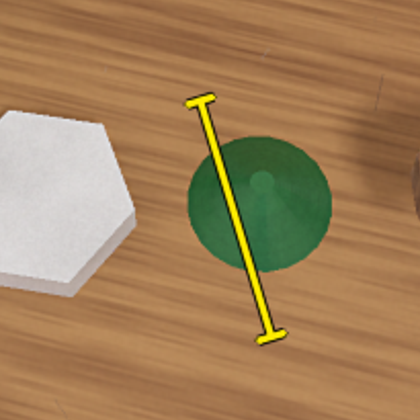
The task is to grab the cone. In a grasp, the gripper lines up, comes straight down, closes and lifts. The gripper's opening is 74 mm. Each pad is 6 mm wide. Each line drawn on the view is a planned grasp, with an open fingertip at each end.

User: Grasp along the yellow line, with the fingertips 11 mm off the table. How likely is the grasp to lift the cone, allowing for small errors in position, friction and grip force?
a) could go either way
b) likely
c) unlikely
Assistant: c
